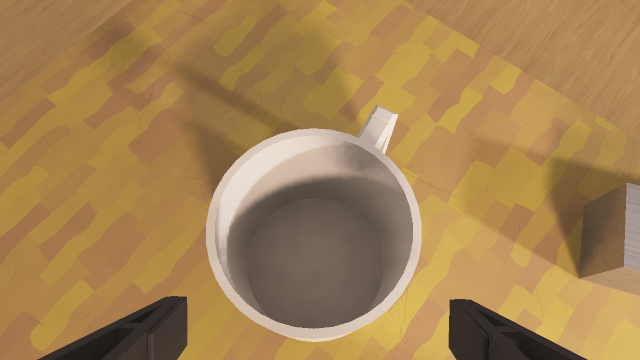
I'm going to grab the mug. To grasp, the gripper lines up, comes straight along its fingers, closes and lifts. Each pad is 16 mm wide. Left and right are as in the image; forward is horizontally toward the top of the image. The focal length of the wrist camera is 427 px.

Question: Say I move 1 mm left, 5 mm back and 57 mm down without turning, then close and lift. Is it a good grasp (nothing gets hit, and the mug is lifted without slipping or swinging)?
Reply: No

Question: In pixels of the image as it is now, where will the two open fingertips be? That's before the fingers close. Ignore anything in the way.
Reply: (221, 339) and (409, 341)

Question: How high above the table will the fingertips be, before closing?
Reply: 55 mm

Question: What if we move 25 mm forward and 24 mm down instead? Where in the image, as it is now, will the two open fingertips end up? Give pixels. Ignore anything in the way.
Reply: (212, 257) and (423, 259)

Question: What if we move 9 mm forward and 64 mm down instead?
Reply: (229, 309) and (406, 310)

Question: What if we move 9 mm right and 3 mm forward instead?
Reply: (217, 311) and (475, 314)

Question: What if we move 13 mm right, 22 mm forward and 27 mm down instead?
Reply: (246, 265) and (455, 267)

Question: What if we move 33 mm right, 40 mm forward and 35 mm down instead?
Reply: (299, 226) and (491, 228)

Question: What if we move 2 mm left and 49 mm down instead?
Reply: (215, 327) and (409, 329)

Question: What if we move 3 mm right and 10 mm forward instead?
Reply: (199, 289) and (453, 291)

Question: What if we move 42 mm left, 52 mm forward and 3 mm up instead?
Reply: (82, 165) and (316, 167)
